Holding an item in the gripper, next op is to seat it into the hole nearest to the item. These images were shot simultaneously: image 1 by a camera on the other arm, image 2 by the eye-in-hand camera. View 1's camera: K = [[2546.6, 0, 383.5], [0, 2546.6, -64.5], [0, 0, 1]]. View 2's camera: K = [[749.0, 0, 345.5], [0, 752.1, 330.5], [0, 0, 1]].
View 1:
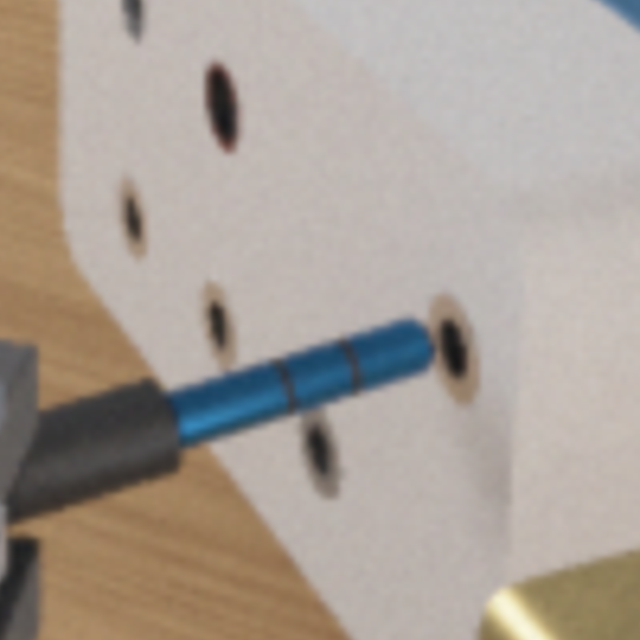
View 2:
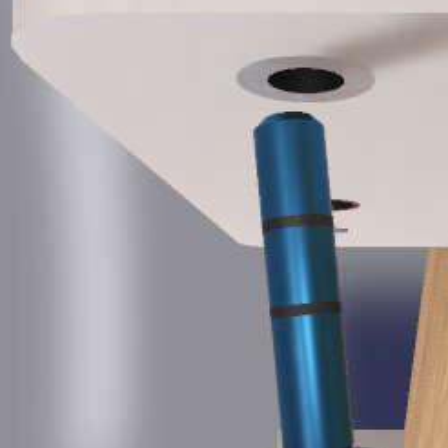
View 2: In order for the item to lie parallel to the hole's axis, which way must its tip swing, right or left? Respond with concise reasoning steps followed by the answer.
Tip at (287, 119)
20 mm back along its center line: (309, 344)
If it were straight, that would be at (287, 345)
The difference has a component of 21.3 px right
At about 11.31 px/mm, that's 21.3 / 11.31 = 1.9 mm
Its back end leans asin(1.9 / 20) = 5° that way, so its tip points left
=> right
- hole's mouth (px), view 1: (453, 349)
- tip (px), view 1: (425, 342)
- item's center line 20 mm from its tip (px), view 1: (252, 396)
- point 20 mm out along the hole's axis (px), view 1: (282, 387)
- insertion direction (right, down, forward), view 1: [0.90, -0.13, 0.42]
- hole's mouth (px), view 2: (306, 80)
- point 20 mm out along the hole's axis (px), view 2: (305, 307)
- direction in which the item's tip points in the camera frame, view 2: [-0.09, -1.00, 0.00]
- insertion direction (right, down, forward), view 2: [0.00, -1.00, 0.00]
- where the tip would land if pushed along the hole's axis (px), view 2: (287, 80)
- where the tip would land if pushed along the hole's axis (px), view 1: (454, 336)
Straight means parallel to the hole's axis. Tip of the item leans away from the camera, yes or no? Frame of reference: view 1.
No
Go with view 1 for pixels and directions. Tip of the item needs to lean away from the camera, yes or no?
Yes
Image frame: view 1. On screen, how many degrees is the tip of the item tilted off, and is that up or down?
5°, up
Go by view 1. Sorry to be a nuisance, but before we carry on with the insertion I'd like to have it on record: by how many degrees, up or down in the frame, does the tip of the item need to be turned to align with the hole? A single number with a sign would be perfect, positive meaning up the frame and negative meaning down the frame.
-5°
